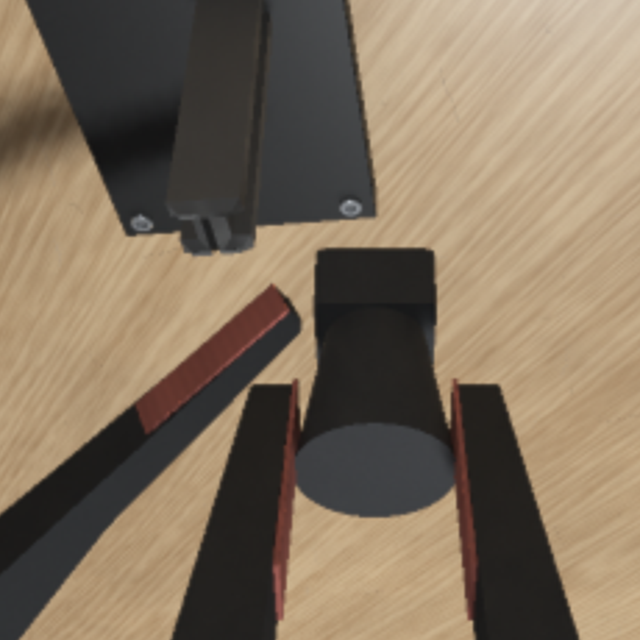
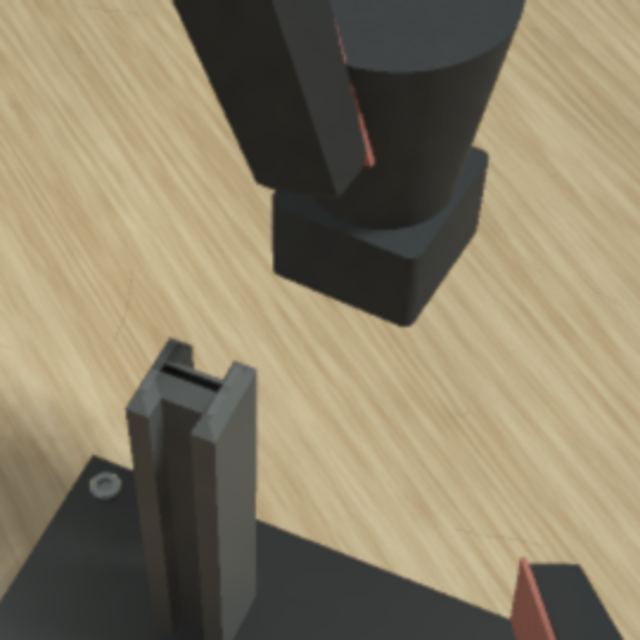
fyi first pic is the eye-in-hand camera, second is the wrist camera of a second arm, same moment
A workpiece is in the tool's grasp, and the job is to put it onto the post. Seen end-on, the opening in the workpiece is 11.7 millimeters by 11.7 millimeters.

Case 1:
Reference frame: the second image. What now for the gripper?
Roll the workpiece 6 degrees counterclockwise, as seen from its rear end. Shift the workpiece 2.08 cm left and 1.78 cm toward the camera. Then guide it straight on.

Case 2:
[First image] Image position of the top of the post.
[210, 235]

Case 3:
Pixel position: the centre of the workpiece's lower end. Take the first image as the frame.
[375, 287]

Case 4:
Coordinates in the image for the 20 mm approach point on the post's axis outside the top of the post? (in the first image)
[198, 337]

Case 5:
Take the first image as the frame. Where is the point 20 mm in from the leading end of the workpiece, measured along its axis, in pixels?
[375, 386]

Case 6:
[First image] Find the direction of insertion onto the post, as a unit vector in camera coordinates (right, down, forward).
[0.00, -0.82, 0.58]

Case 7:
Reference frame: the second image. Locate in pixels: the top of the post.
[191, 377]

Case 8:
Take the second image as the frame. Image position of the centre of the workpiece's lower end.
[375, 250]

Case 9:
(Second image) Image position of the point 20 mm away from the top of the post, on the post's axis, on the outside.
[183, 256]

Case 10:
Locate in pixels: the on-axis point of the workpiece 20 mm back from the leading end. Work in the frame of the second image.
[384, 116]

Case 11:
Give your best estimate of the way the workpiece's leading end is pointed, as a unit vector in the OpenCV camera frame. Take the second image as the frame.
[0.06, 0.51, 0.86]

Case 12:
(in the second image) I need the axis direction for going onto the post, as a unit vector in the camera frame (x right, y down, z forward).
[0.03, 0.50, 0.87]

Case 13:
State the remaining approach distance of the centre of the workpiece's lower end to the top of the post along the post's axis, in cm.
0.24 cm

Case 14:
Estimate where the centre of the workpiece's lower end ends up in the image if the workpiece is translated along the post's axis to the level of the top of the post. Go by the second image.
[373, 264]

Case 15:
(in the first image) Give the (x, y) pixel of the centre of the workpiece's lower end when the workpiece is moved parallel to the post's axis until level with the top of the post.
[375, 276]
